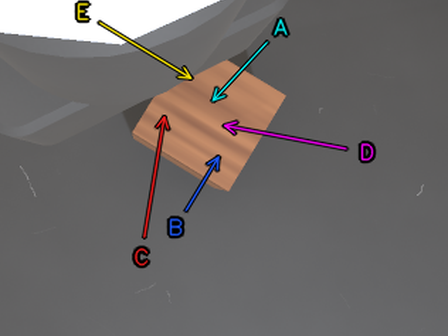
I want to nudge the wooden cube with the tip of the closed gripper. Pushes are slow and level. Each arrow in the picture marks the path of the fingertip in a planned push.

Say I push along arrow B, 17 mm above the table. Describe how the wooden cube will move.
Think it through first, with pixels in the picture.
The push goes from (186, 210) to (218, 157).
In the picture, it goes mostly up.
The center of mass is at (203, 118).
The push's line passes right of the center of mass.
Pushing up, right of the center of mass, turns it counterclockwise.
Answer: It slides, and turns counterclockwise by about 20° (seen from above).
